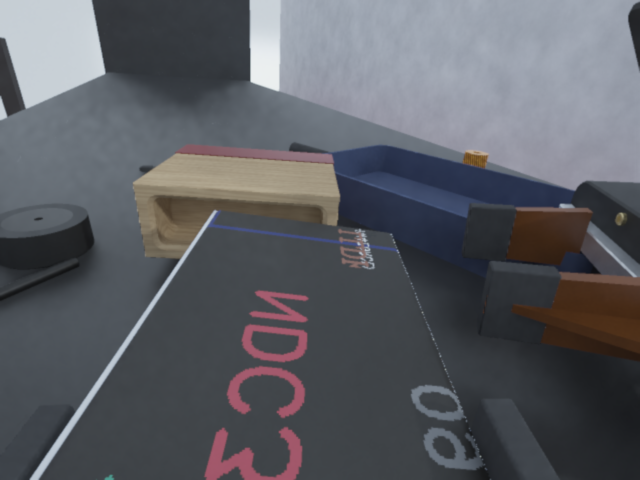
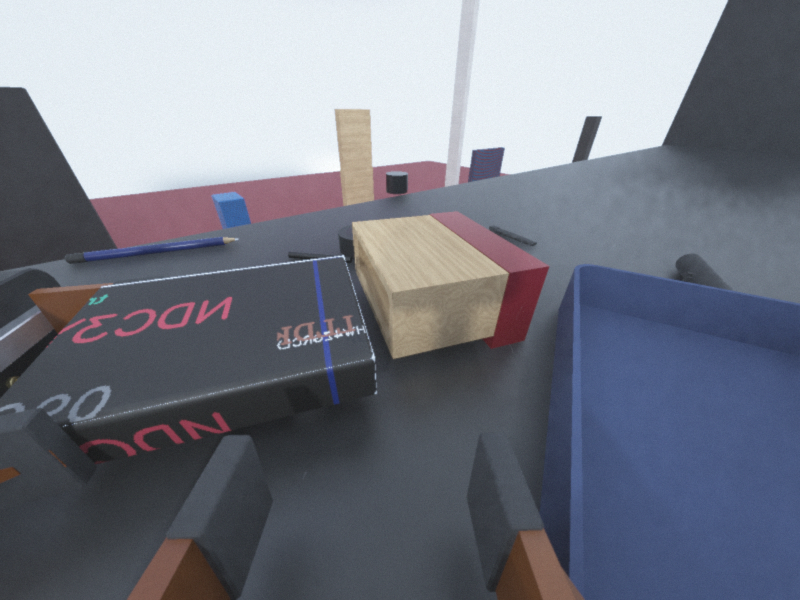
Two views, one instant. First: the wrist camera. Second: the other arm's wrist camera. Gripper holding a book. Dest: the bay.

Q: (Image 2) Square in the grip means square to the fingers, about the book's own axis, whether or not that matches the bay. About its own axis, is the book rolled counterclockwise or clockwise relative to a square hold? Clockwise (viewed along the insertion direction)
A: clockwise
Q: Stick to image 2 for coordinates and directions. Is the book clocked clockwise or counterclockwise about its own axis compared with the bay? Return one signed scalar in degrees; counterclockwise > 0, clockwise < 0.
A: -4.1
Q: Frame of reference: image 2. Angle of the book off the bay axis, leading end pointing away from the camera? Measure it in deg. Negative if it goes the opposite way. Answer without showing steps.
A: -1.7
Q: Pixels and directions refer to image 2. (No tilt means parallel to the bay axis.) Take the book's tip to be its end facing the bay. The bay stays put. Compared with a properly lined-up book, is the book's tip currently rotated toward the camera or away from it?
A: The tip is rotated 1.7° toward the camera.
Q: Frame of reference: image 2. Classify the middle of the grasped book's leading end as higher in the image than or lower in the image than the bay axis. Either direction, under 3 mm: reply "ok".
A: lower
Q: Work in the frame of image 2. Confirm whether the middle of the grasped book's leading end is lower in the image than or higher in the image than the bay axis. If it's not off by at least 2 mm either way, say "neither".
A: lower
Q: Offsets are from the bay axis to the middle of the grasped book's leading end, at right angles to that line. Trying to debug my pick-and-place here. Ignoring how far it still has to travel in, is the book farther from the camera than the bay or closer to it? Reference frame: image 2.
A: Closer
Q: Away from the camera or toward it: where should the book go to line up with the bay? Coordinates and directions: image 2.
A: Away from it
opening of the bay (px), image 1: (239, 228)
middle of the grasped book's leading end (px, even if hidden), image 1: (302, 244)
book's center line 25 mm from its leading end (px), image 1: (299, 277)
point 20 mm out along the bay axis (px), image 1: (230, 249)
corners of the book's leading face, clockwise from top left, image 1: (215, 210), (392, 234), (381, 274), (215, 254)
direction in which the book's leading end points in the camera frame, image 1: [0.00, -0.47, 0.88]
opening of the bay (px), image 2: (368, 279)
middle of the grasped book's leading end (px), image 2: (357, 313)
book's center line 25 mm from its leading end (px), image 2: (301, 324)
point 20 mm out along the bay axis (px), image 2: (332, 285)
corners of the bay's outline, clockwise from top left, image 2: (354, 235), (388, 297), (388, 339), (357, 268)
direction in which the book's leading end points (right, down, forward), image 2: [0.96, -0.17, 0.24]
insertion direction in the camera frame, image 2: [0.95, -0.17, 0.27]
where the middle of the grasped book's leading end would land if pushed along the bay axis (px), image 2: (383, 309)
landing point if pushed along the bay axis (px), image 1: (303, 232)
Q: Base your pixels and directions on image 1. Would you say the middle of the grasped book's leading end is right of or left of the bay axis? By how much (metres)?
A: 0.0288 m right
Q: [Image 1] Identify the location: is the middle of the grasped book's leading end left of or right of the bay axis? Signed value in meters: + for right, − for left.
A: 0.0288
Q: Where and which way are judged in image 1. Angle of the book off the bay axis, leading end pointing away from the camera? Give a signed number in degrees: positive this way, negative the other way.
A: -1.2
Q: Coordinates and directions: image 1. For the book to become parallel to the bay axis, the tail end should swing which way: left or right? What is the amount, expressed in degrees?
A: 1.2° right
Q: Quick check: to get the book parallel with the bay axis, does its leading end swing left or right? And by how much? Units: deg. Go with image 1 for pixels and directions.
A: 1.2° left
